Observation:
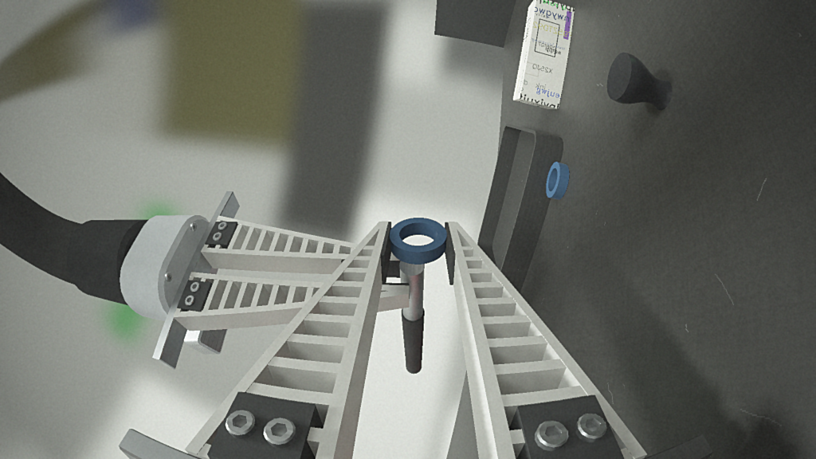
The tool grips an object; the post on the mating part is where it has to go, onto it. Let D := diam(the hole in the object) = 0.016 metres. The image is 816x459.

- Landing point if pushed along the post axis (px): (418, 256)
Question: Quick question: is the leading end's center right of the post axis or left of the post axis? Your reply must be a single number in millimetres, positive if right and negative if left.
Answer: 2.8
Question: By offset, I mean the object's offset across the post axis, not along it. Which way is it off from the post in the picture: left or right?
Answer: Right
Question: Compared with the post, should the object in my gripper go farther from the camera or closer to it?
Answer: It should go closer to the camera.
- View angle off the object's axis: 51°
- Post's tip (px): (412, 265)
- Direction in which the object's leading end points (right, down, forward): [0.02, 0.81, 0.59]
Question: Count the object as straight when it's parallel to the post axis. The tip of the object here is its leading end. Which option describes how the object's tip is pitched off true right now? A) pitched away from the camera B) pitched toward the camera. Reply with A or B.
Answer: B
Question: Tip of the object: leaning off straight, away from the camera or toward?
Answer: Toward
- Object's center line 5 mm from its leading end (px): (418, 237)
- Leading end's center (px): (418, 246)
